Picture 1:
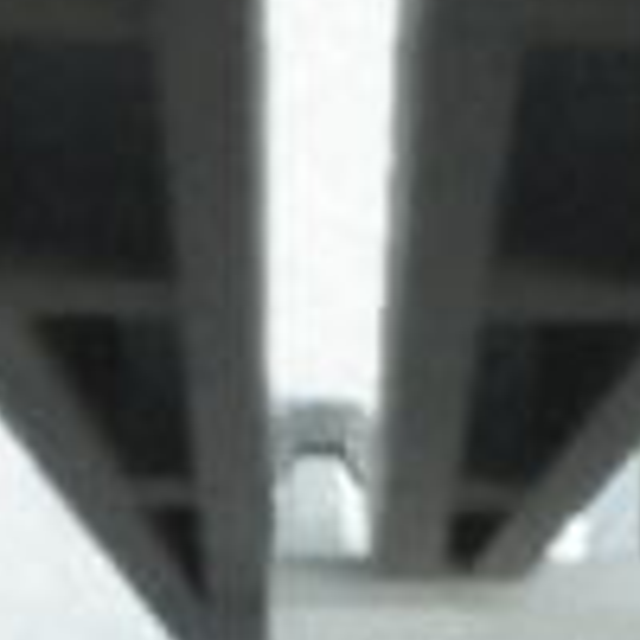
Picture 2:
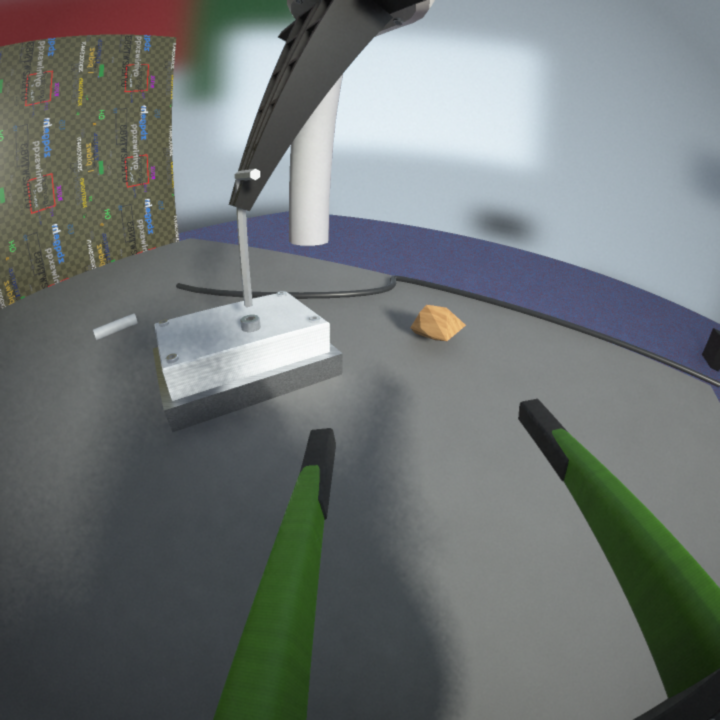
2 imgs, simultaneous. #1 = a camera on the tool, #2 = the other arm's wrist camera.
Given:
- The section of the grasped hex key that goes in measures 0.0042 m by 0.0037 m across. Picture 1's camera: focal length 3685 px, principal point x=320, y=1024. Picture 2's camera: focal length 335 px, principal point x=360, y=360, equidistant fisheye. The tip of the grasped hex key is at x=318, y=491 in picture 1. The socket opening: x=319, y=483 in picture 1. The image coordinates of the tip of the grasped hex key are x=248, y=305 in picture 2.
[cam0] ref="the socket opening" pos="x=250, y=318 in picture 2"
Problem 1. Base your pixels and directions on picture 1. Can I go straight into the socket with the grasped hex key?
Yes. It's lined up and straight, so slide it straight in.

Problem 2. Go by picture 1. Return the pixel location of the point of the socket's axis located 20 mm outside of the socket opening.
x=320, y=510

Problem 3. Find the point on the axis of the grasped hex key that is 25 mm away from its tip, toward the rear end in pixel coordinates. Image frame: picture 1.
x=319, y=528

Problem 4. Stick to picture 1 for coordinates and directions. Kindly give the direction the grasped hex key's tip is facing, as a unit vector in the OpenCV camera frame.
[0.00, -0.21, 0.98]

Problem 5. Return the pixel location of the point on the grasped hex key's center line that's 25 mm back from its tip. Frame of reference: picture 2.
x=243, y=254

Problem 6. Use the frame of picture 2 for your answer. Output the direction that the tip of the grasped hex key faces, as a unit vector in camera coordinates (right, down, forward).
[-0.04, 0.85, 0.53]

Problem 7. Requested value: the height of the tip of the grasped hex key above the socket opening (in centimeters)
0.6

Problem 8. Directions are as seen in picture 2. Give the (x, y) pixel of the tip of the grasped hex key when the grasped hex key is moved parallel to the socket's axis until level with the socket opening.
x=249, y=318

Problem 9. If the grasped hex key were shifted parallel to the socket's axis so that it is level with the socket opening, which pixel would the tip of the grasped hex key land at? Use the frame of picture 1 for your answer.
x=317, y=483
